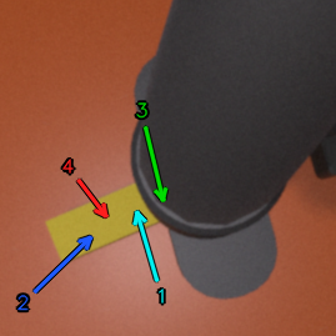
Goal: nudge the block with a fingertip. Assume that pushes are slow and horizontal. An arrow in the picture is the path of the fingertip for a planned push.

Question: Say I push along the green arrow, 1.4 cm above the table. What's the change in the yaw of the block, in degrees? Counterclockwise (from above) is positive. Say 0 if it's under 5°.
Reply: -23
